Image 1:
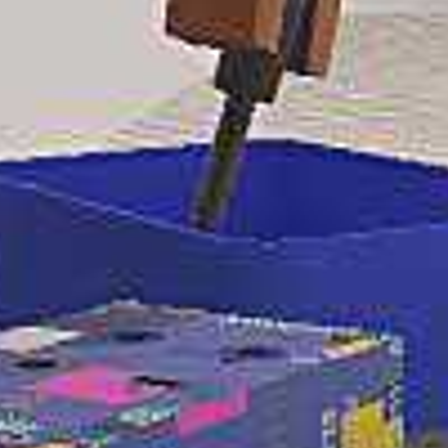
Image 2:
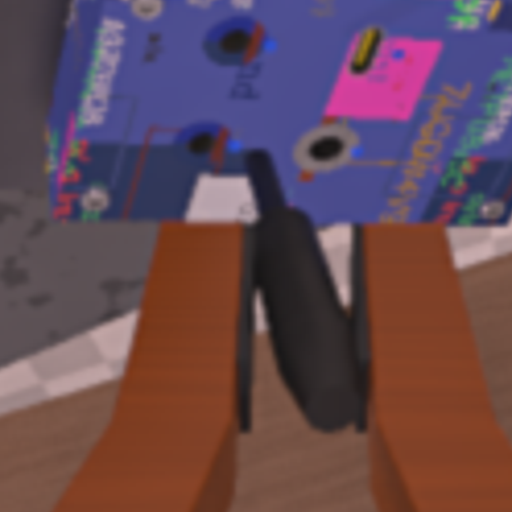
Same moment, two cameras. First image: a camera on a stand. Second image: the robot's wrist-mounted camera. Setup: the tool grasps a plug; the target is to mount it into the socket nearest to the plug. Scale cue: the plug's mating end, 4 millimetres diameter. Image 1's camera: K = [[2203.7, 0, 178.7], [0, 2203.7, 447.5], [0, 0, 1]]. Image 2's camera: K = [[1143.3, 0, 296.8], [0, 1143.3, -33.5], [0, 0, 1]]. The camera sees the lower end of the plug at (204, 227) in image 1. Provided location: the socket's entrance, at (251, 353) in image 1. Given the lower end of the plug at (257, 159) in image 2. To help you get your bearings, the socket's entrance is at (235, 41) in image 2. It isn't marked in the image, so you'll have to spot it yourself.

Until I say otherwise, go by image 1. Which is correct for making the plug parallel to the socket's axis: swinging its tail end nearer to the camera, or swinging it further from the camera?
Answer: Further

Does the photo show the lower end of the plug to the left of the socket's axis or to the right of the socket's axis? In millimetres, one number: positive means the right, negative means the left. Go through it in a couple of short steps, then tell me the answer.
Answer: Tip at (204, 227), socket at (251, 353)
Gap along the axis ≈ 16.4 mm
Pushed straight in, it lands at (207, 350)
Its miss has a component of 44.5 px to the left
Scale that way ≈ 7.62 px/mm
Offset = 44.5 / 7.62 = 5.8 mm
Final answer: -5.8

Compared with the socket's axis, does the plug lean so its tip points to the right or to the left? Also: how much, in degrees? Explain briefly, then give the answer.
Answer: Tip at (204, 227)
20 mm back along its center line: (247, 78)
If it were straight, that would be at (201, 71)
The difference has a component of 45.4 px to the right
At about 7.85 px/mm, that's 45.4 / 7.85 = 5.8 mm
Its tail end leans asin(5.8 / 20) = 17° that way, so its tip points to the left
Final answer: Left, 17°

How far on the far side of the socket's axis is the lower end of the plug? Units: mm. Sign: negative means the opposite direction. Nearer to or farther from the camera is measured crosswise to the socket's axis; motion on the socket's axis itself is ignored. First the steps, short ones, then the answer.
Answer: Image 1: tip at (204, 227), socket at (251, 353)
Image 2: tip at (257, 159), socket at (235, 41)
Let g be the gap along the axis, d the offset away from image 1's camera, and s the offset to the right in image 1
s ≈ -5.8 mm
In image 1 it looks 16.5 mm out along the axis: 0.98 g + 0.21 d = 16.5
In image 2 it looks -1.3 mm across the axis (right is positive): -0.99 d - 0.17 s = -1.3
Solving: g = 16.3 mm, d = 2.3 mm
Final answer: +2.3
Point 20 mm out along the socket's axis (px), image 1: (249, 201)
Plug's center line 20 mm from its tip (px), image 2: (283, 246)
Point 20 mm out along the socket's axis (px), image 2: (263, 146)
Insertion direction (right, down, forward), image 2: [-0.22, -0.60, 0.77]
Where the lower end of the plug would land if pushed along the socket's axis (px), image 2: (234, 75)
